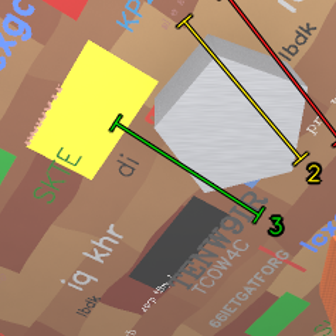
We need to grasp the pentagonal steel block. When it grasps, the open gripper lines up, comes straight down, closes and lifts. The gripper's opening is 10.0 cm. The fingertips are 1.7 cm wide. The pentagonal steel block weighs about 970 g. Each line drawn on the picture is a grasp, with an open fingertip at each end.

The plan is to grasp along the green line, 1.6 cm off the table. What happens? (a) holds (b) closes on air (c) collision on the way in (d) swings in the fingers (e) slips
e
